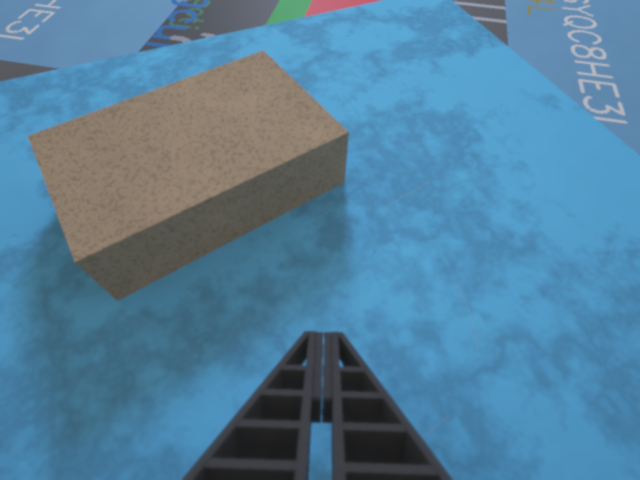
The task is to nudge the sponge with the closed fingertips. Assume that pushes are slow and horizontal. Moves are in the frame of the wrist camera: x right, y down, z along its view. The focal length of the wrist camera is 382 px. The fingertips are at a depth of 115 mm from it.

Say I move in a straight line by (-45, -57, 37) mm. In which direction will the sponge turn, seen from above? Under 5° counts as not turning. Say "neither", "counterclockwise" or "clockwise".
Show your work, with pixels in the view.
The push goes from (323, 341) to (208, 173).
In the view, it goes mostly up.
The center of mass is at (198, 160). Projected to the push's height, it's at (196, 153).
The push's line passes through the center of mass.
Pushing up, through the center of mass, slides it with almost no turn.
Answer: neither
